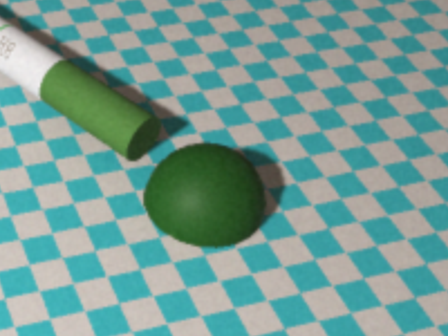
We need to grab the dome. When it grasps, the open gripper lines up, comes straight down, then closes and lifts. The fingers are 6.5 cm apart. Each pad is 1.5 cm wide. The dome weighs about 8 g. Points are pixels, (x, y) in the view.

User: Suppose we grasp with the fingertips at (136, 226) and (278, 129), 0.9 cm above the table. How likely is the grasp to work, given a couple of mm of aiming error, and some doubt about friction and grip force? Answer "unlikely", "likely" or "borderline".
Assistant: borderline
